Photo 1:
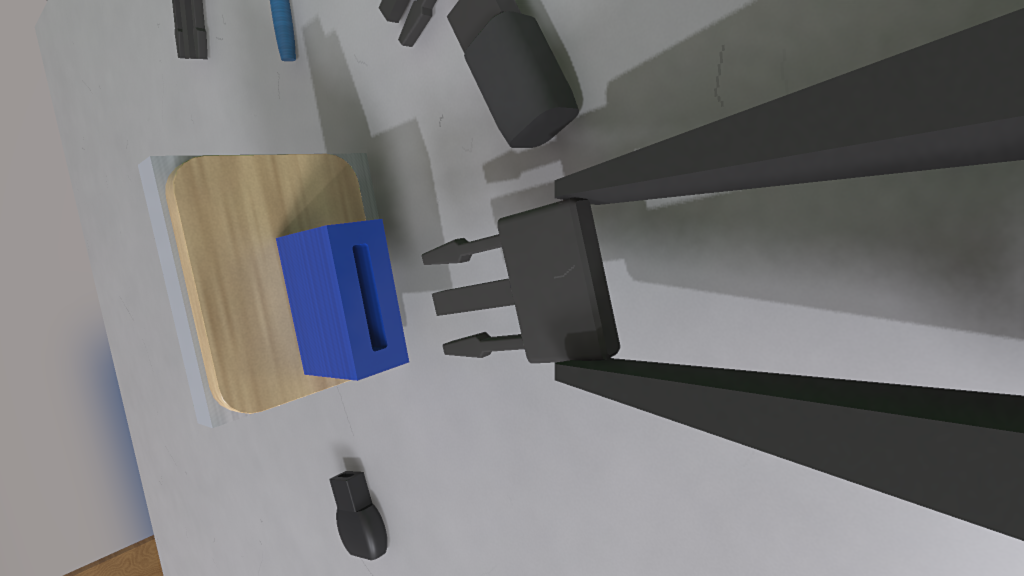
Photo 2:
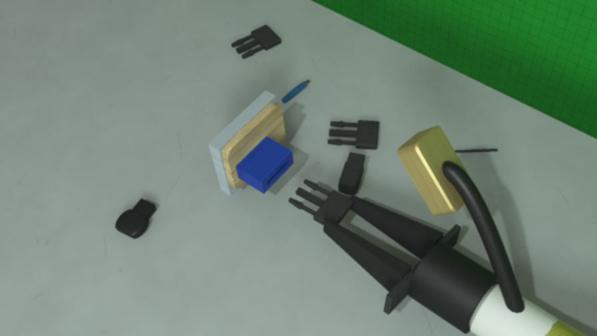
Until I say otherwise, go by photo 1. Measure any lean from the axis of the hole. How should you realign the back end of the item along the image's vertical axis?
Tilt it down
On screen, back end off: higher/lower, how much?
Higher, 4°
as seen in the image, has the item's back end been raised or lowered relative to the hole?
it's been raised.
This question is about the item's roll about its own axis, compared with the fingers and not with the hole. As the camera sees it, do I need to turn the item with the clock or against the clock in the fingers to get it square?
with
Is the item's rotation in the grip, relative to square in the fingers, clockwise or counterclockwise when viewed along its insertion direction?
Counterclockwise
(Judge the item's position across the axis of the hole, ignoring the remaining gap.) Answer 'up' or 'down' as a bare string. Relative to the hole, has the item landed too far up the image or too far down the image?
down
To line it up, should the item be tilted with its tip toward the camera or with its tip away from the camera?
Tilt it 2° with its tip away from the camera.
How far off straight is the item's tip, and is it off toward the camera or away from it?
2°, toward the camera
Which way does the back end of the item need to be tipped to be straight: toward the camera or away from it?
The back end needs to be tipped toward the camera.
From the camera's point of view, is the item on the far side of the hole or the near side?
The far side
